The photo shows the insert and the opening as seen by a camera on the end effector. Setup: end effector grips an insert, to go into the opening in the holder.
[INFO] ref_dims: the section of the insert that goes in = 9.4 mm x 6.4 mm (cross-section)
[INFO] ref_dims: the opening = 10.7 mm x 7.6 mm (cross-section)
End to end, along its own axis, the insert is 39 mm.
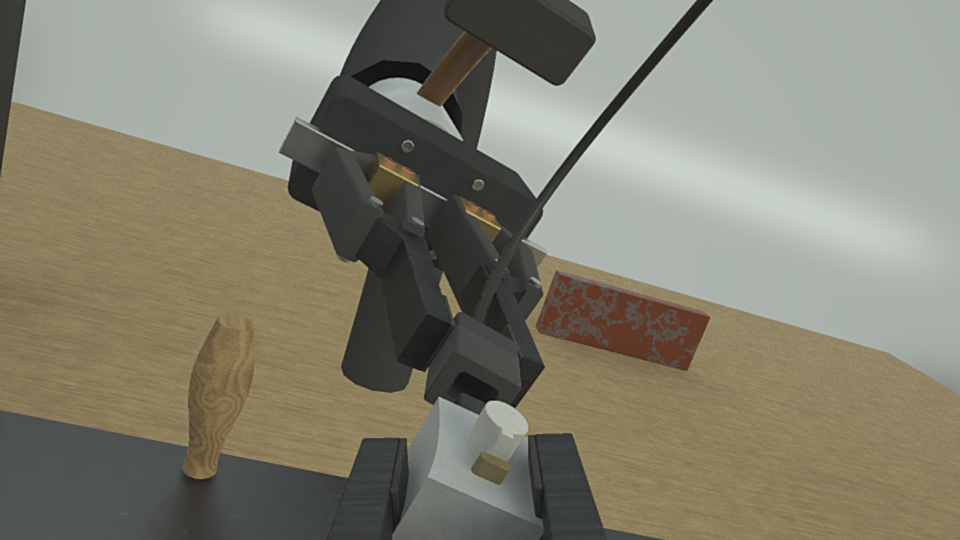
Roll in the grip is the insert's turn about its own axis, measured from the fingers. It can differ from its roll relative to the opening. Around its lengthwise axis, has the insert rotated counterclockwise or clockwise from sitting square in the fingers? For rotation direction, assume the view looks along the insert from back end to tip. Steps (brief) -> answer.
Across its tip, its midline runs from x=454, y=402 to x=490, y=418
Square in the fingers, that would run from x=452, y=410 to x=492, y=410
So it's rolled about 29° clockwise
=> clockwise
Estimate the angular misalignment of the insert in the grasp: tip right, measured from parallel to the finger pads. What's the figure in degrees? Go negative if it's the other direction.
2
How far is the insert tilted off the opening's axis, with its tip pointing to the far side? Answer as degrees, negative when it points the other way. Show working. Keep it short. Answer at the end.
If it were straight, the insert would be seen about 31° from end-on
It's seen about 33° from end-on
Its back end leans 33 - 31 = 2° to the far side, so its tip points to the near side
=> -2
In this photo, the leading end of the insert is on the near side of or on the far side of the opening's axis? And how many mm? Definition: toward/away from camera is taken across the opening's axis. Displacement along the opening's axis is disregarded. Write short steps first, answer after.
Tip at x=472, y=410, opening at x=472, y=393
Gap along the axis ≈ 12.2 mm
Pushed straight in, it lands at x=473, y=383
Its miss has a component of 10.2 px to the near side
Scale that way ≈ 3.7 px/mm
Offset = 10.2 / 3.7 = 2.8 mm
=> 2.8 mm to the near side
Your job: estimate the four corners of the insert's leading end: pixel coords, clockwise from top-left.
x=460, y=391, x=496, y=408, x=484, y=428, x=448, y=412
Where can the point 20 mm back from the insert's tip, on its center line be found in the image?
x=469, y=467
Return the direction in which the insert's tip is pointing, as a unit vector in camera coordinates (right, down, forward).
[0.01, -0.36, 0.93]
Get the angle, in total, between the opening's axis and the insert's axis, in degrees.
2
